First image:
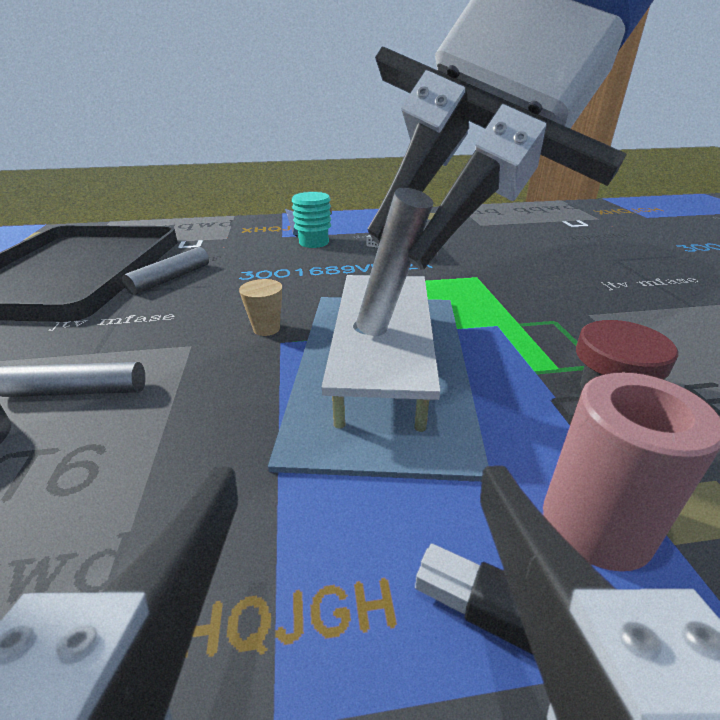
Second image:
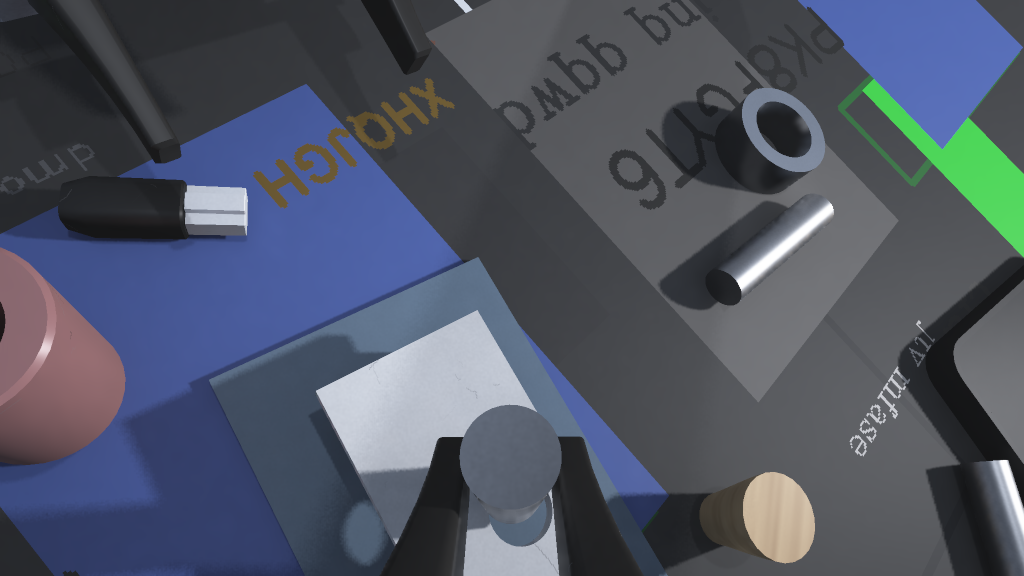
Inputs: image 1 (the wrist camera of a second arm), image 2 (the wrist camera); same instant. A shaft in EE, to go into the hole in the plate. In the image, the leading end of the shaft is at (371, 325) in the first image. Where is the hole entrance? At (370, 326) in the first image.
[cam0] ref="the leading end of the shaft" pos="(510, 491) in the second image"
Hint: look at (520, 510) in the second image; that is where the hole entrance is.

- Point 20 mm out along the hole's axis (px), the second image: (551, 507)

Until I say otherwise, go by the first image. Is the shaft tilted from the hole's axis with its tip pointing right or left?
Left

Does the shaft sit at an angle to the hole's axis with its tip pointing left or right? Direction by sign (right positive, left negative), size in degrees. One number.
-14
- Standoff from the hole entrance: 3.6 mm
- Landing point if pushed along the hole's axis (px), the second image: (506, 491)

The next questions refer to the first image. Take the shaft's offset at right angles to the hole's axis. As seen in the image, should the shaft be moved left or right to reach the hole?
Left

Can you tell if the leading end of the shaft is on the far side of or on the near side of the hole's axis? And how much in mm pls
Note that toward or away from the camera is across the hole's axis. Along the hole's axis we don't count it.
5.4 mm to the near side

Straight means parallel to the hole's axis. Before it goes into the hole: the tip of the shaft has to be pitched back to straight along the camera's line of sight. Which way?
Toward the lens
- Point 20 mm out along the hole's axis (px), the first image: (370, 286)
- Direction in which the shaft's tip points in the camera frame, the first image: [-0.23, 0.68, 0.69]
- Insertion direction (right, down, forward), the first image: [0.01, 0.83, 0.56]
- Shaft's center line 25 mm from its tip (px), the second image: (510, 480)
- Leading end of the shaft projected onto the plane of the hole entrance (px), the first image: (371, 331)

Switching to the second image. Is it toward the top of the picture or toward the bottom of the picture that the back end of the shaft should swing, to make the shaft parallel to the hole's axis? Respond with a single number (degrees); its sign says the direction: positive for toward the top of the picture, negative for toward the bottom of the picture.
-4

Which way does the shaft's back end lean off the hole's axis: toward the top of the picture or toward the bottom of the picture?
Up
